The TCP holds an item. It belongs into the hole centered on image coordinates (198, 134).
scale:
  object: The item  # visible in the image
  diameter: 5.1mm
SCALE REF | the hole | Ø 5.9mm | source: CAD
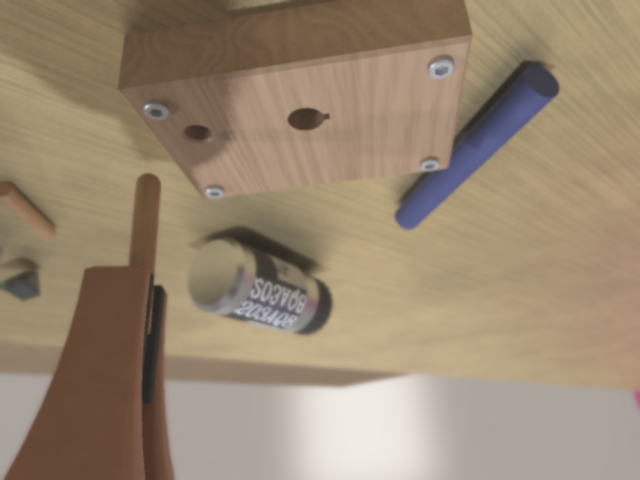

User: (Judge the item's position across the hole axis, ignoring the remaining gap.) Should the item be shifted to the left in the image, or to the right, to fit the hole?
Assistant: It should be shifted to the right.
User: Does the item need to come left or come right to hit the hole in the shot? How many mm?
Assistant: Right, 9.5 mm
